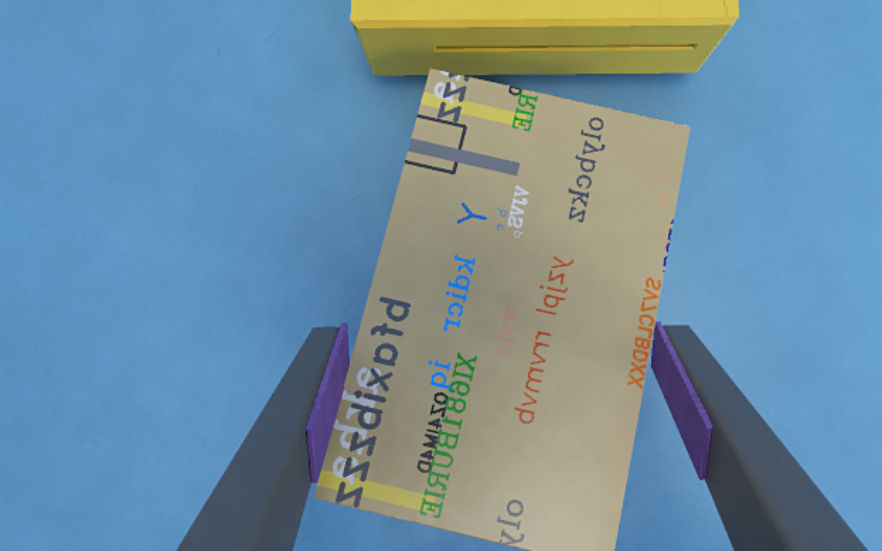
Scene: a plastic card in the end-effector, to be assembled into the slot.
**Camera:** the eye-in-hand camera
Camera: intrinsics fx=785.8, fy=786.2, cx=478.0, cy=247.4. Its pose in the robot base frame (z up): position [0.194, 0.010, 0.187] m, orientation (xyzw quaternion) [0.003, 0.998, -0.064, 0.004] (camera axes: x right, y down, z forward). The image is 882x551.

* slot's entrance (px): (564, 48)
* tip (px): (559, 97)
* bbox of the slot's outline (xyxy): [436, 45, 693, 51]
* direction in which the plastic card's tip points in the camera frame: [0.23, -0.94, 0.24]
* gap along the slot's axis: 13.2 mm
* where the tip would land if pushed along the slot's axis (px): (558, 35)
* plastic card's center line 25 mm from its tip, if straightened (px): (561, 219)
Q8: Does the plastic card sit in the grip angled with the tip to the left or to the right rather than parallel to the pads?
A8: right
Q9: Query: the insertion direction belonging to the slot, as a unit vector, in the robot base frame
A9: [0.00, -1.00, 0.00]
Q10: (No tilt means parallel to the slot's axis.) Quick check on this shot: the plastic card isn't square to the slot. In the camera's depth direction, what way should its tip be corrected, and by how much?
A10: Toward the camera, 8°
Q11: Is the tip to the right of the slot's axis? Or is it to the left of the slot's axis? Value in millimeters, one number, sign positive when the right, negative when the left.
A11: -1.3
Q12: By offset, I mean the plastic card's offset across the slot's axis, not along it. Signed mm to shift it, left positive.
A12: -1.3 mm
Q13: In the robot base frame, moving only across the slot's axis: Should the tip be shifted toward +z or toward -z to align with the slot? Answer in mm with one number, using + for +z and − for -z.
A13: -6.8
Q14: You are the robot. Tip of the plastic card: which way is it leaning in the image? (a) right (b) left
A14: a
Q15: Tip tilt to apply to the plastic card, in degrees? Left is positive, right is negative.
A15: +13°
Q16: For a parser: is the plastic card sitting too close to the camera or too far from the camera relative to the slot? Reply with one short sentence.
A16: It is too close to the camera.
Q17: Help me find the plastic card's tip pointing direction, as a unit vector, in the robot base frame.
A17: [-0.23, -0.97, -0.12]
